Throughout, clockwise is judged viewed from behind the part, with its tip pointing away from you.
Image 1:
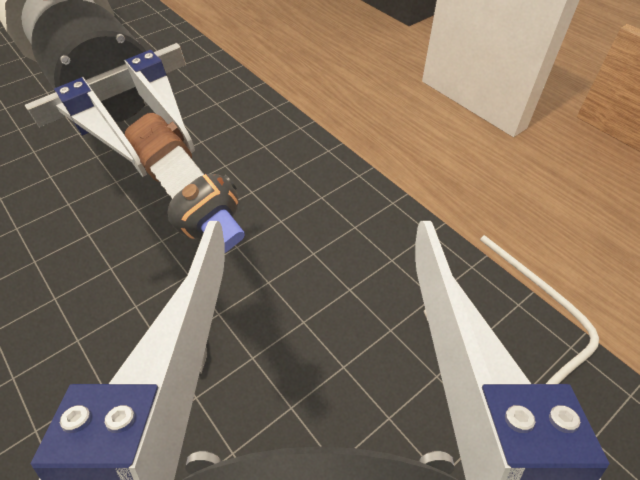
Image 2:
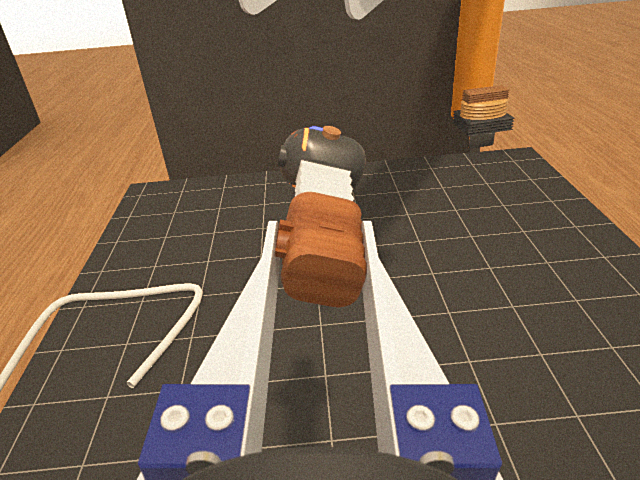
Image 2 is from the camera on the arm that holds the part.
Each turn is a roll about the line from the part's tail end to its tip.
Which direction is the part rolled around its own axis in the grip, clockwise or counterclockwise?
Clockwise
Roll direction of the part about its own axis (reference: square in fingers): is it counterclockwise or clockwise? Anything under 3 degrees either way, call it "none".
Clockwise
